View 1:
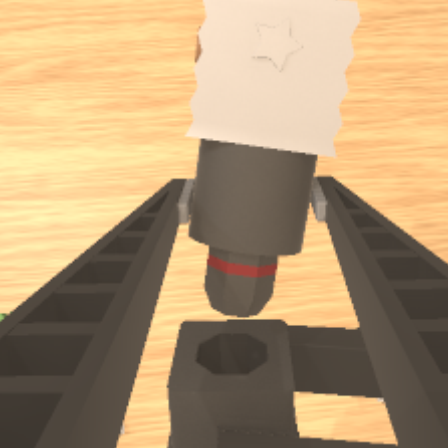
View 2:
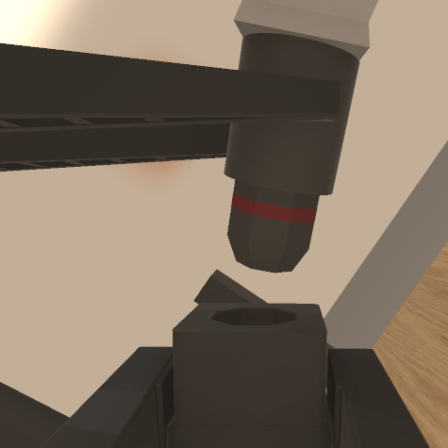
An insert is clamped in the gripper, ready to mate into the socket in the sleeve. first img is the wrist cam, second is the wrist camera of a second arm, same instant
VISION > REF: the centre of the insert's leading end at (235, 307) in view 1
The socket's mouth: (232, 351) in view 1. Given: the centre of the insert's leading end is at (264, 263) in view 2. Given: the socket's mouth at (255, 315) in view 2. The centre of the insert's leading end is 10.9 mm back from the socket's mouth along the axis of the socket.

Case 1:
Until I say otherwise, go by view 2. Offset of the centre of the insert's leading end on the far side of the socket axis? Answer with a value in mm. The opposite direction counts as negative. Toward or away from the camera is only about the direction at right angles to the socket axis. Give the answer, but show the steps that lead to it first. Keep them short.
View 2: tip at (264, 263), socket at (255, 315)
View 1: tip at (235, 307), socket at (232, 351)
Let g be the gap along the axis, d the offset away from view 2's camera, and s the offset to the right in view 2
s ≈ 2.0 mm
In view 2 it looks 10.4 mm out along the axis: 0.98 g + 0.21 d = 10.4
In view 1 it looks 1.1 mm across the axis (right is positive): -1.0 d - 0.02 s = 1.1
Solving: g = 10.9 mm, d = -1.1 mm
Answer: -1.1
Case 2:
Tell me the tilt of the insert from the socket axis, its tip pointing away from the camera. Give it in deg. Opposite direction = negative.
+10
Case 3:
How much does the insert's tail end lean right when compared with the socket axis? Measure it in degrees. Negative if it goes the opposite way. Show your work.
Tip at (264, 263)
30 mm back along its center line: (292, 106)
If it were straight, that would be at (265, 107)
The difference has a component of 25.8 px right
At about 5.37 px/mm, that's 25.8 / 5.37 = 4.8 mm
Its tail end leans asin(4.8 / 30) = 9° that way, so its tip points left
Answer: +9
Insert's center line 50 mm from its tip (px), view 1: (266, 93)
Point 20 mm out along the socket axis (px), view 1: (229, 277)
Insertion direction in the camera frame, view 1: [0.03, 0.94, 0.34]
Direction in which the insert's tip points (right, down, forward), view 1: [-0.14, 0.97, 0.18]
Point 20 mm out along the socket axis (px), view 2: (255, 217)
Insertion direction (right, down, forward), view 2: [-0.01, 0.99, 0.13]
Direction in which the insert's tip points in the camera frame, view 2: [-0.18, 0.94, 0.29]
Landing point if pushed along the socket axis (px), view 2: (264, 316)
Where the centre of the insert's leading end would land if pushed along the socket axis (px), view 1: (236, 346)
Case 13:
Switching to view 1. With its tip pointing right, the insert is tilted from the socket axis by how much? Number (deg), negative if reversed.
-10
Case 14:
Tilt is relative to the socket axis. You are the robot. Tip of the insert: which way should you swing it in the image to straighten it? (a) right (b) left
a
